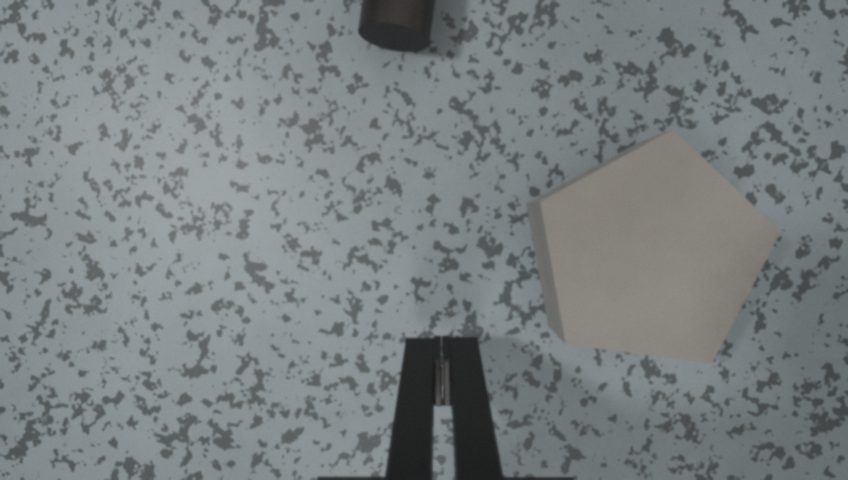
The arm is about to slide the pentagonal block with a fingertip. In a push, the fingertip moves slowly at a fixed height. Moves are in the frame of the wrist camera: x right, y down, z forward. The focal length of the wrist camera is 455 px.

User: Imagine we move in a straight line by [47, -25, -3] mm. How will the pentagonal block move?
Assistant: It slides along with almost no turn.

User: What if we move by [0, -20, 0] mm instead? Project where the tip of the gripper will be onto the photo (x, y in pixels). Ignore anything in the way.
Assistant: [441, 287]

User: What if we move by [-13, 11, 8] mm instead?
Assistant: [399, 384]

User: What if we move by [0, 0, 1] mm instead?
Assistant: [441, 355]

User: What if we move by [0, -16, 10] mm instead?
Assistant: [440, 295]

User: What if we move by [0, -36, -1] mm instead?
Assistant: [442, 233]
